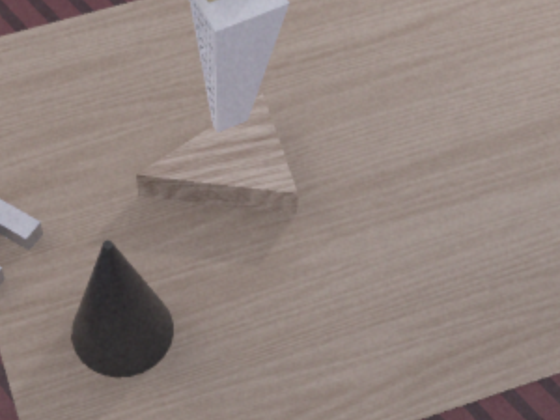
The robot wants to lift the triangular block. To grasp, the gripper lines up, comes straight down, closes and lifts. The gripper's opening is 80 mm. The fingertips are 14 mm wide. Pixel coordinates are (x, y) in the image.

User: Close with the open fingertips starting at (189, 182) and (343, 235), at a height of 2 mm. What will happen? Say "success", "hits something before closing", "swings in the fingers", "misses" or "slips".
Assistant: hits something before closing
